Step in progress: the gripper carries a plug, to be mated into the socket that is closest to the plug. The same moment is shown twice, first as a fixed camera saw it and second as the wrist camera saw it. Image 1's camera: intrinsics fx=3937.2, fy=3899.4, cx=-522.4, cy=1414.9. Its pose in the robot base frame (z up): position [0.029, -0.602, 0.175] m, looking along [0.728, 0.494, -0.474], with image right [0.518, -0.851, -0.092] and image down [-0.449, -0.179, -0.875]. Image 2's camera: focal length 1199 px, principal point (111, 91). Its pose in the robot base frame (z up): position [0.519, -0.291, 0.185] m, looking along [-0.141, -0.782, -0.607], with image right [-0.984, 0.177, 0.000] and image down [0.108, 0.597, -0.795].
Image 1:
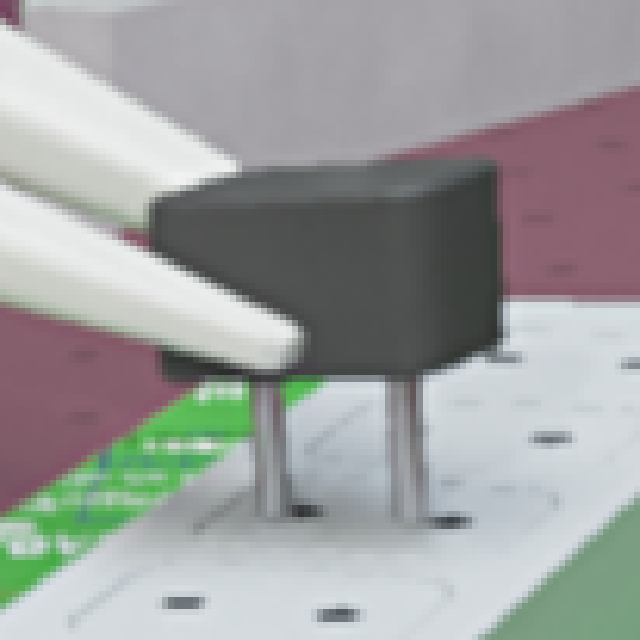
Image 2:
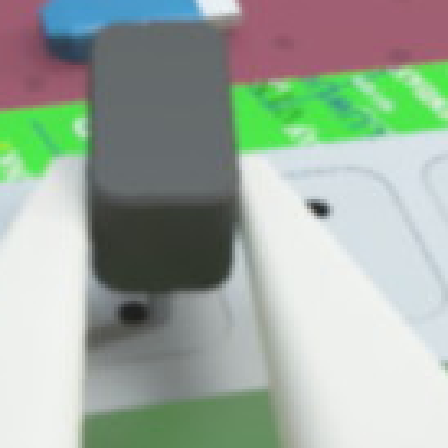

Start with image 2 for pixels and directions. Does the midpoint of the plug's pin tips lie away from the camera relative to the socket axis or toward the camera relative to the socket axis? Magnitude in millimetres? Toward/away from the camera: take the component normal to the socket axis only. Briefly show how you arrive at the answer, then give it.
Image 2: tip at (158, 270), socket at (122, 272)
Image 1: tip at (343, 518), socket at (376, 516)
Let g be the gap along the axis, d the offset away from image 2's camera, and s the offset to the right in image 2
s ≈ 6.3 mm
In image 2 it looks 0.3 mm out along the axis: 0.7 g + 0.72 d - 0.02 s = 0.3
In image 1 it looks -0.1 mm out along the axis: 0.96 g - 0.15 d - 0.24 s = -0.1
Solving: g = 1.4 mm, d = -0.7 mm
=> toward, 0.7 mm
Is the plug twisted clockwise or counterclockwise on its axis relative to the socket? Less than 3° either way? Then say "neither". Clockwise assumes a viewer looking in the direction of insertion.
clockwise
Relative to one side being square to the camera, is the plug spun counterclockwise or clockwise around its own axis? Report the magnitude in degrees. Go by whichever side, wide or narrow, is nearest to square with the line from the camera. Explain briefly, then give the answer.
Across its tip, its midline runs from (146, 271) to (170, 270)
Square to the camera, that would run from (146, 270) to (170, 271)
So it's rolled about 2° counterclockwise
=> counterclockwise, 2°
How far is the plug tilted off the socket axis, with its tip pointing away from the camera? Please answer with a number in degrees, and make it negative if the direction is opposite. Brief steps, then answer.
If it were straight, the plug would be seen about 44° from end-on
It's seen about 38° from end-on
Its rear end leans 44 - 38 = 6° toward the camera, so its tip points away from the camera
=> 6
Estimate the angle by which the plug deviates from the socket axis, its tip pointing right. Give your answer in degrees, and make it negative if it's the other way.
1
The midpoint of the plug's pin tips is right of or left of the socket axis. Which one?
right
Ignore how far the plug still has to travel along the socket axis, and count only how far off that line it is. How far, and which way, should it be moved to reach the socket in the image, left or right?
6.3 mm left
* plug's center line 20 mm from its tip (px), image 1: (331, 354)
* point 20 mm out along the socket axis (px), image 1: (378, 355)
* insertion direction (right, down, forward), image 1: [0.09, 0.88, 0.47]
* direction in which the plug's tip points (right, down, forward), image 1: [0.16, 0.91, 0.39]
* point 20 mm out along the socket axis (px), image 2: (123, 187)
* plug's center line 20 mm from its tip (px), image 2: (159, 194)
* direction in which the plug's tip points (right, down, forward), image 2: [0.02, 0.73, 0.69]
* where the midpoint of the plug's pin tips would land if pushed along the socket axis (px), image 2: (158, 276)
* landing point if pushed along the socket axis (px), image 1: (342, 529)
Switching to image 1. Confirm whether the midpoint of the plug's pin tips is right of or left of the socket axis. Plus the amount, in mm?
left, 4.0 mm
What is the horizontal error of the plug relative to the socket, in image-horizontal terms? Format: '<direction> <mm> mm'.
left 4.0 mm
